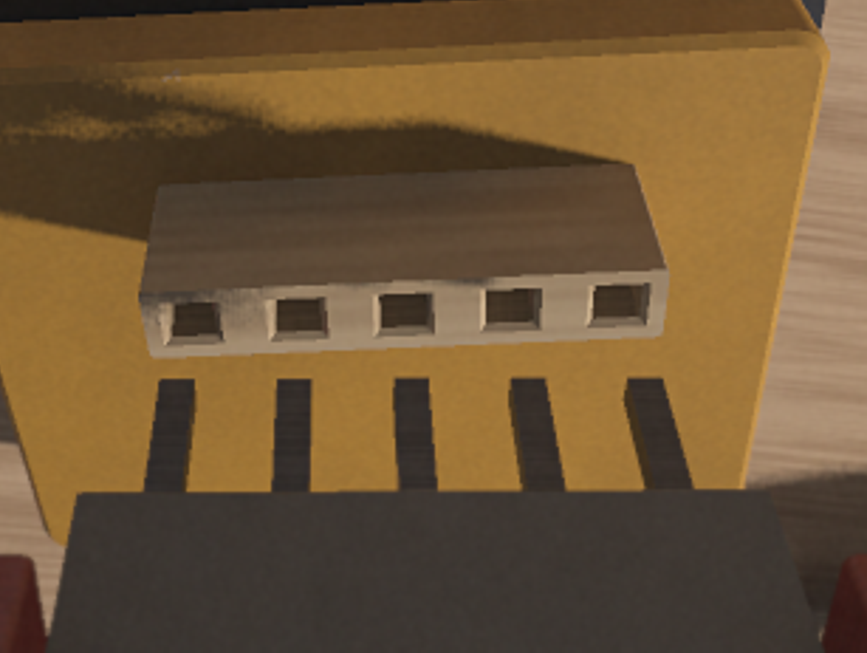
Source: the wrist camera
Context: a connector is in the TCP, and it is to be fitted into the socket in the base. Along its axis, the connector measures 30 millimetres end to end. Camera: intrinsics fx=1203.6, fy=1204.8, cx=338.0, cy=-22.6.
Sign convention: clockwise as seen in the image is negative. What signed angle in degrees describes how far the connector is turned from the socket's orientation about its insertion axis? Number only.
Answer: -3.2
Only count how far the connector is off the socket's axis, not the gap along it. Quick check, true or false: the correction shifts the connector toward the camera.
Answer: False
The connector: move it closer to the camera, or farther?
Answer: Farther
